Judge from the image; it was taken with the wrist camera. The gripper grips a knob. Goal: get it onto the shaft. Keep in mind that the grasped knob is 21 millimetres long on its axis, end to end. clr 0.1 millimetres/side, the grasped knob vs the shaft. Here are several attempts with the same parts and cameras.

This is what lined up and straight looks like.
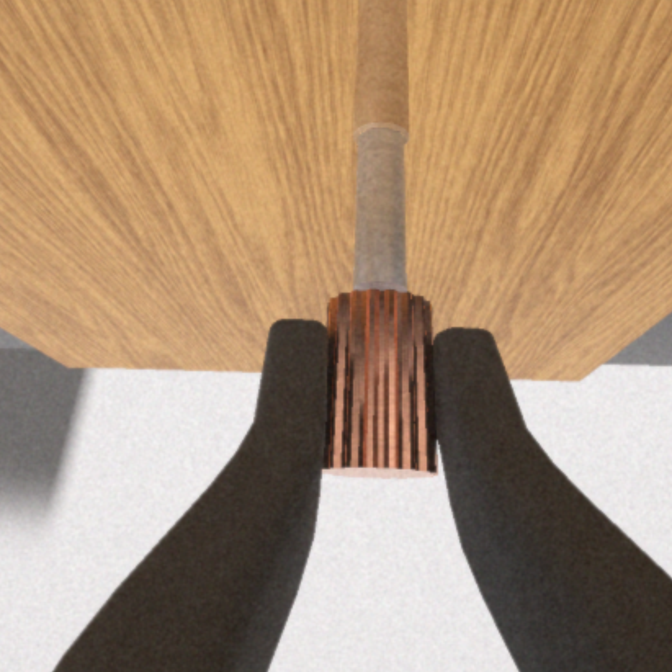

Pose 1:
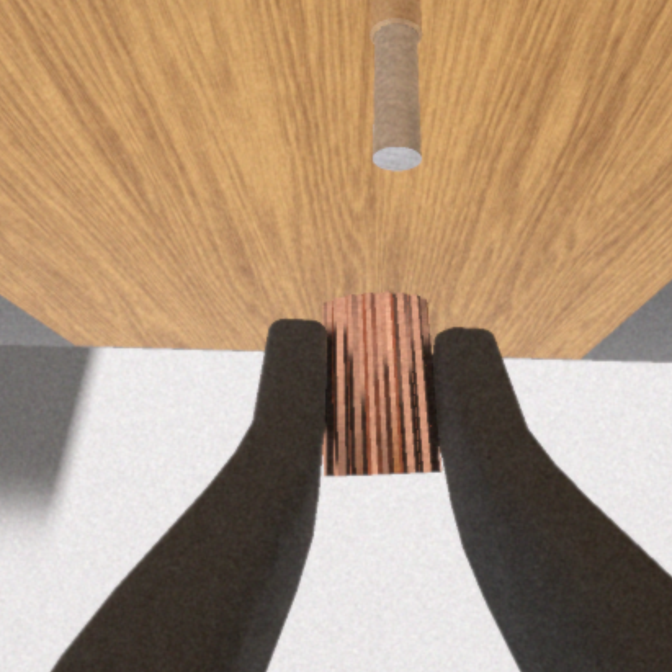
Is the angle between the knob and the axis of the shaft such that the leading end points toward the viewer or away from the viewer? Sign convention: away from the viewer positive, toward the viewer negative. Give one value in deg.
-5
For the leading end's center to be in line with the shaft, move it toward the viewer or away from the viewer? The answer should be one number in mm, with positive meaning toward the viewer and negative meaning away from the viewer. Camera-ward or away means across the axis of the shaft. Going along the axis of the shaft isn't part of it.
+2.1
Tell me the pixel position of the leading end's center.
[375, 304]

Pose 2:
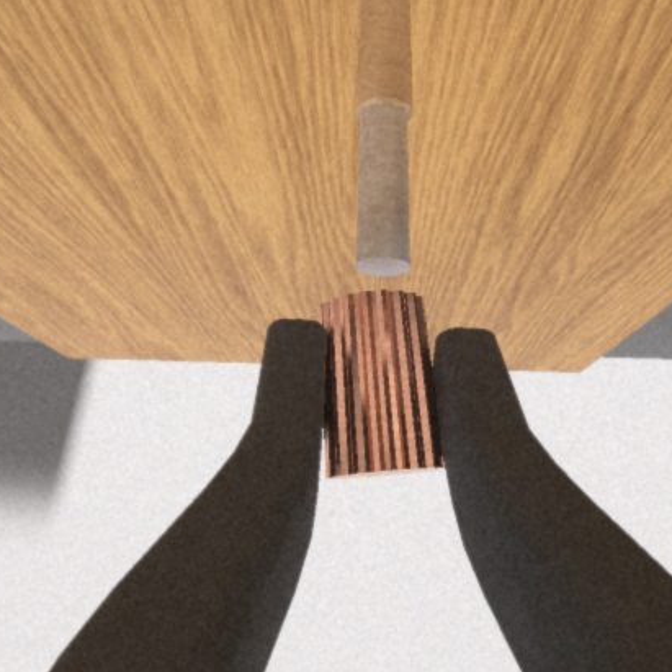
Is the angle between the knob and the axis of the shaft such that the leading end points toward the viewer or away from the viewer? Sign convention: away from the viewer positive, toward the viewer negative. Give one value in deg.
-2
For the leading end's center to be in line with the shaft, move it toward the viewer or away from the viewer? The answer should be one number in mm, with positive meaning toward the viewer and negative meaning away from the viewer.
+3.6
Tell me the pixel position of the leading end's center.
[371, 304]

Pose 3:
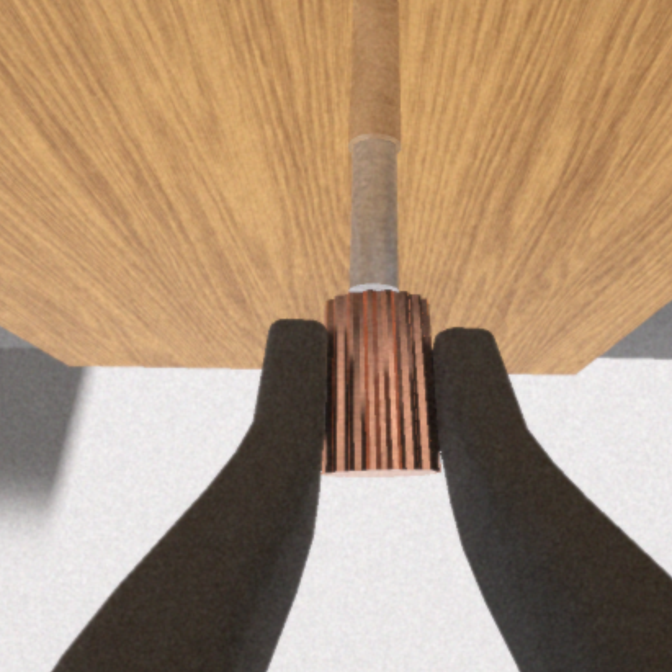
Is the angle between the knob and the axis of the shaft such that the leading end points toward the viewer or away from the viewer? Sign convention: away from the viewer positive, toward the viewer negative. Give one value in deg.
-1
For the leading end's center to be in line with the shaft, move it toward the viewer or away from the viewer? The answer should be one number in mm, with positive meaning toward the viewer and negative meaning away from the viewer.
-7.1
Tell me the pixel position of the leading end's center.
[376, 305]
